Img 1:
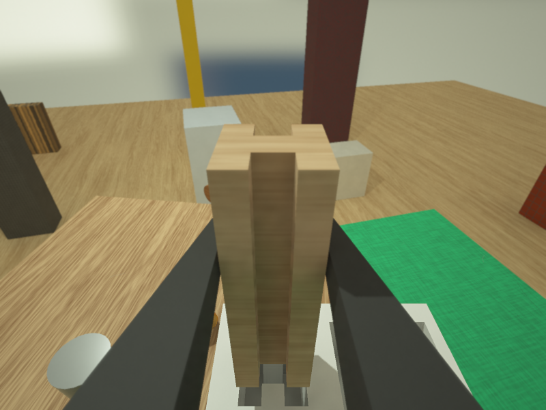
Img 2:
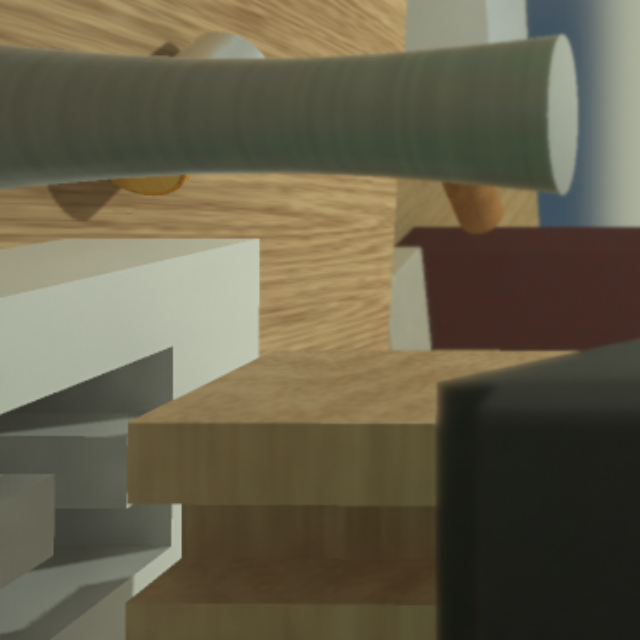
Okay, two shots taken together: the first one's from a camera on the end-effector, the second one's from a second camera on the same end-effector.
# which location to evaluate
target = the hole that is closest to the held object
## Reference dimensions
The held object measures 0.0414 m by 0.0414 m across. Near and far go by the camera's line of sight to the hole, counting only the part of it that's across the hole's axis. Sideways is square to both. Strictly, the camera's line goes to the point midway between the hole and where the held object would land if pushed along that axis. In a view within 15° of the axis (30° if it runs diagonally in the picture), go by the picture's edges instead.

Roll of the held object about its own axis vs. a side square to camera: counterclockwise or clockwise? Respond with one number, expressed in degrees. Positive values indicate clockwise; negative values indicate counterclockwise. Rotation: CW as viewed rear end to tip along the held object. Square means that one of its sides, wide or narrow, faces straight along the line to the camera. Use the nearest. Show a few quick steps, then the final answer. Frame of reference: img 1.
Across its tip, its midline runs from (239, 351) to (306, 351)
Square to the camera, that would run from (239, 351) to (306, 351)
So it's rolled about 0°
Answer: 0
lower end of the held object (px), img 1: (272, 351)
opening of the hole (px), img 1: (273, 370)
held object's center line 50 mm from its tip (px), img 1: (272, 299)
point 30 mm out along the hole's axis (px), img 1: (273, 344)
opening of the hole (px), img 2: (92, 492)
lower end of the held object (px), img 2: (210, 492)
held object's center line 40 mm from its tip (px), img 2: (423, 494)
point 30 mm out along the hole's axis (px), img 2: (251, 493)
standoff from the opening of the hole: 22.4 mm
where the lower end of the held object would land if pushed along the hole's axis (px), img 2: (92, 492)
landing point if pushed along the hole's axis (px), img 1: (272, 370)
